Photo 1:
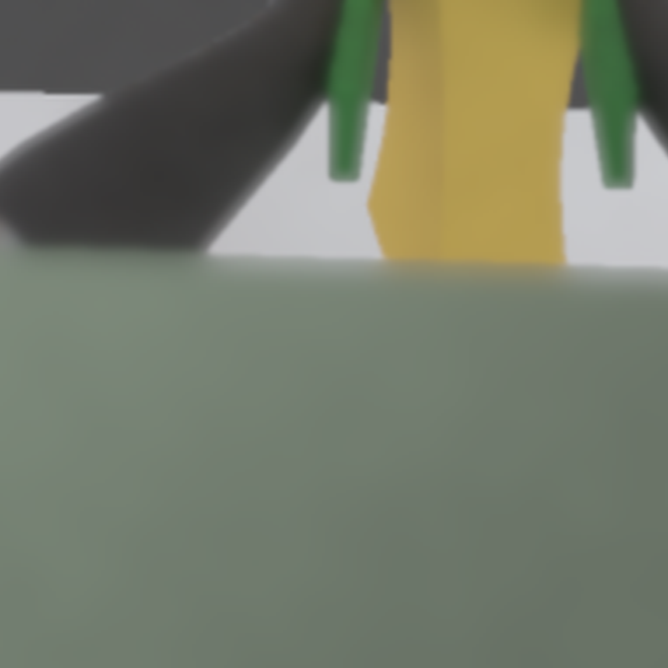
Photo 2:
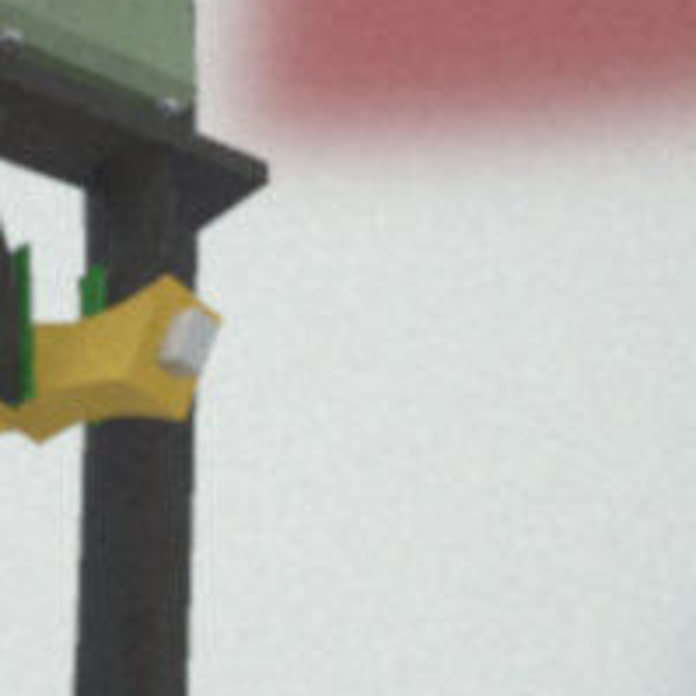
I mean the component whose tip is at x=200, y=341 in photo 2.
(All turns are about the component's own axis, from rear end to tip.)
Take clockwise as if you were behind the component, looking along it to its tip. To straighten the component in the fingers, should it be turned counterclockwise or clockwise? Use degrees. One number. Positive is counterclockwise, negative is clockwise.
-18.9
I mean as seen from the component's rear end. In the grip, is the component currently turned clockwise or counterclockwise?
counterclockwise
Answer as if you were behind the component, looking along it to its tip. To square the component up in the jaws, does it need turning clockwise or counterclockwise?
clockwise
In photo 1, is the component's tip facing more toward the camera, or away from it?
away
